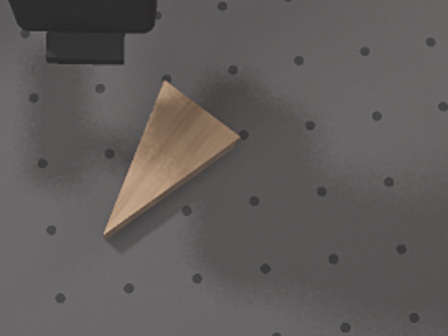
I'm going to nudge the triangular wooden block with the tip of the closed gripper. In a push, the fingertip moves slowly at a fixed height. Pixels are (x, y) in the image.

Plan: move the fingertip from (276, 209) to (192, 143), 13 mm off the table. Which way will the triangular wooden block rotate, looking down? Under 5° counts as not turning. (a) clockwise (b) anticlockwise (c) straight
b
